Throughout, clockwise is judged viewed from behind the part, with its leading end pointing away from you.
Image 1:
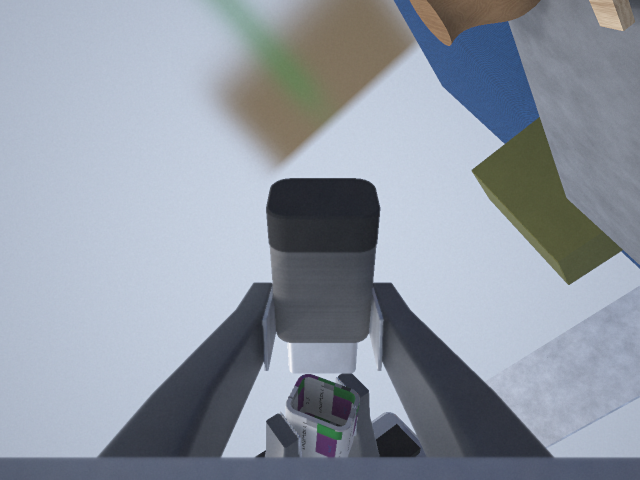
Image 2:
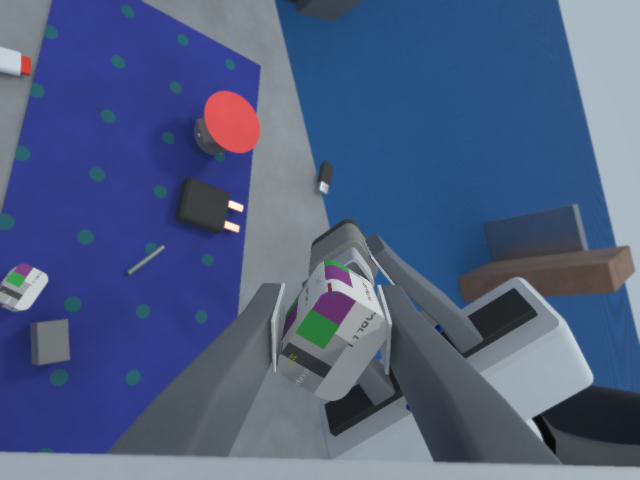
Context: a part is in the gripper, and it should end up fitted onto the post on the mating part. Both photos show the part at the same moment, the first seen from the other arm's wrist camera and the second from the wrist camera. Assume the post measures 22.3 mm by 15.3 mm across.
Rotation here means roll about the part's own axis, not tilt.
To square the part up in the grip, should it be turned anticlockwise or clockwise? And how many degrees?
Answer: anticlockwise, 31.8°
